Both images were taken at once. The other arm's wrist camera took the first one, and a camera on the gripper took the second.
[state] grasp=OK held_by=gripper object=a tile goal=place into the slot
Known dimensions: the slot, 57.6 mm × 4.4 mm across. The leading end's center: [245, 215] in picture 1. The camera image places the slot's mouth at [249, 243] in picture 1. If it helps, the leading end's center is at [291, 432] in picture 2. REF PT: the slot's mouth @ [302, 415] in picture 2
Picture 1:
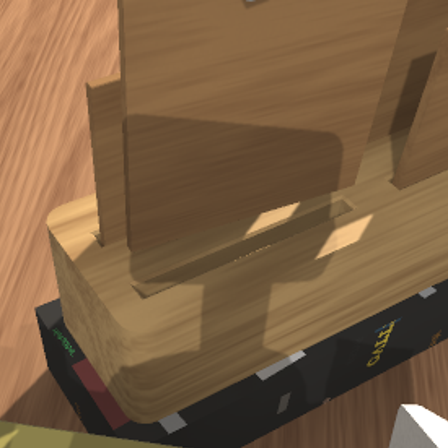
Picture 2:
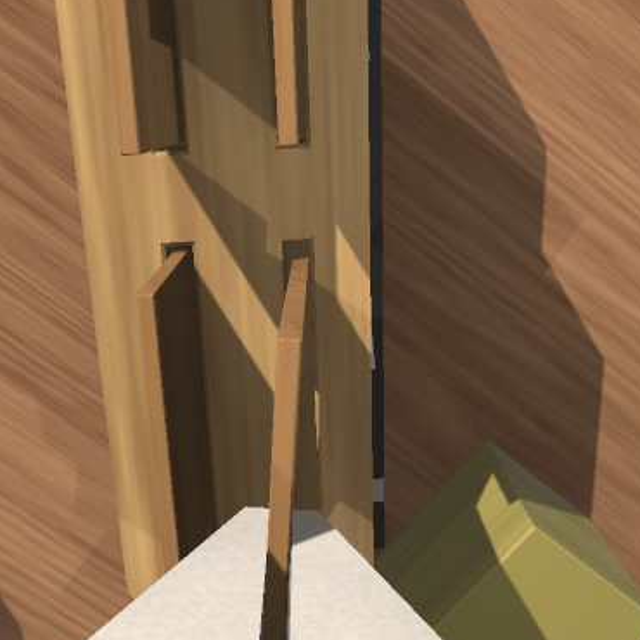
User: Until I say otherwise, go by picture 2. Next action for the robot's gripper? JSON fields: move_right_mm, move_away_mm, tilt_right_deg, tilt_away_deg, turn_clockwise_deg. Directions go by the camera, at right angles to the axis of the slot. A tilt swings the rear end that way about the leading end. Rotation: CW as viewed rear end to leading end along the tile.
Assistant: {"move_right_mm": 1.8, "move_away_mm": -0.7, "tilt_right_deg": 1, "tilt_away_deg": 1, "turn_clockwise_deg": -5}
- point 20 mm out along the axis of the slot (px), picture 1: [260, 168]
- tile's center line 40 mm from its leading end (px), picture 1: [272, 24]
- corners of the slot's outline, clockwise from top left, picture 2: [281, 240], [309, 239], [321, 567], [296, 568]
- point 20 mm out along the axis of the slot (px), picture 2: [302, 454]
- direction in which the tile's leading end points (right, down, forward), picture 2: [0.06, -0.37, 0.93]
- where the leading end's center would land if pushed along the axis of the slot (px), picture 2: [291, 419]
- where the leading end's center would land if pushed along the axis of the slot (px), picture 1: [242, 239]
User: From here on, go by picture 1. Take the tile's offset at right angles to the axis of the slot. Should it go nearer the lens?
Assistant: Yes
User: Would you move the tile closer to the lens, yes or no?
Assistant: Yes
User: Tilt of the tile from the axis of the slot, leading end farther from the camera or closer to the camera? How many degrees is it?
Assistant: closer, 1°
